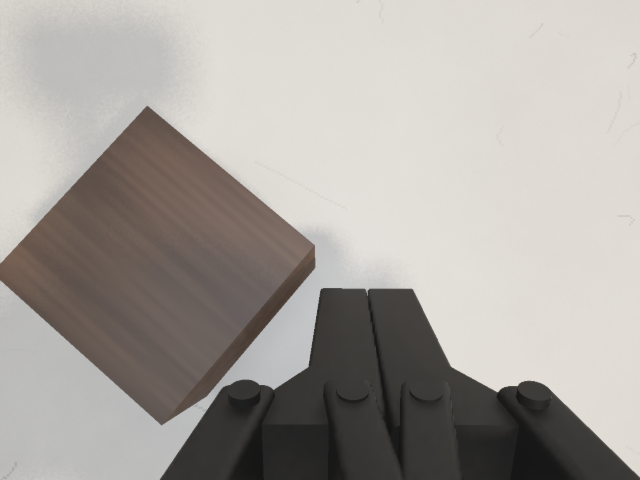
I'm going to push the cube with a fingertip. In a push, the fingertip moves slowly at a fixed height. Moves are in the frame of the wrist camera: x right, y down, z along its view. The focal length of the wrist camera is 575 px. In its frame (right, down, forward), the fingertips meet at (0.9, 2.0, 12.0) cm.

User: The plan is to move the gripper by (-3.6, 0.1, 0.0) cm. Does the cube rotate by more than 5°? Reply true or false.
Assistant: true

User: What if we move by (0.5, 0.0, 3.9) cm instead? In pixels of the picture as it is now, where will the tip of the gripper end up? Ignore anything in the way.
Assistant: (370, 312)

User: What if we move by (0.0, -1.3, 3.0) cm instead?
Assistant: (356, 268)

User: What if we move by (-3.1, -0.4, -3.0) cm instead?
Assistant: (184, 344)

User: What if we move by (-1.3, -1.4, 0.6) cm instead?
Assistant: (303, 267)

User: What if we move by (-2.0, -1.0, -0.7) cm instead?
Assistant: (265, 292)
